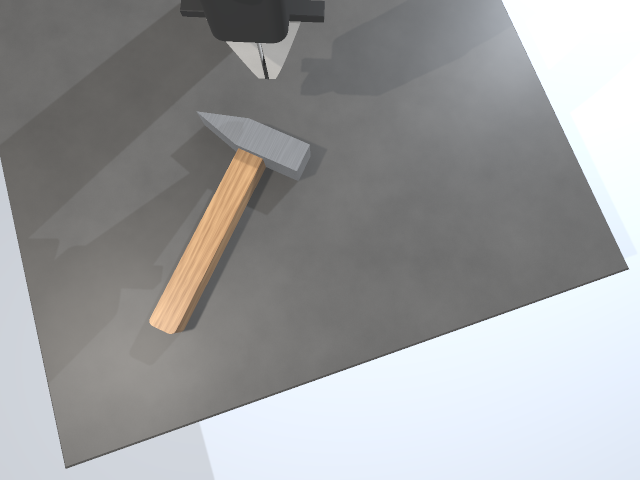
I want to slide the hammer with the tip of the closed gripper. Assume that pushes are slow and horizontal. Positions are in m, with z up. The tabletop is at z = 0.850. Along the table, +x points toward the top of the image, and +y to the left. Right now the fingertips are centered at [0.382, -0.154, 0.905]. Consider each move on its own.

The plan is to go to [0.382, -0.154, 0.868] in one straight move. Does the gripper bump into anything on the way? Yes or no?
No

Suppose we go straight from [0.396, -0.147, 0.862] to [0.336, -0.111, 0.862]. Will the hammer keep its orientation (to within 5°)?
No.

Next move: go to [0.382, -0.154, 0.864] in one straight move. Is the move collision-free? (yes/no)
yes

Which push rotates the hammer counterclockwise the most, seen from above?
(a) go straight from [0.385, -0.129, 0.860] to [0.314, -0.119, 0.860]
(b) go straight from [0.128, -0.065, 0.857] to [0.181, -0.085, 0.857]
(a)

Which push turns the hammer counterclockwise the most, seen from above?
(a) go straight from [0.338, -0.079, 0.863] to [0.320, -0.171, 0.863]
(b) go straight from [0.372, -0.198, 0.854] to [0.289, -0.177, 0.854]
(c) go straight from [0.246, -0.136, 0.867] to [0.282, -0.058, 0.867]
(a)

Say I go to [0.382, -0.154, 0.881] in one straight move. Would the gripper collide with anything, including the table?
No
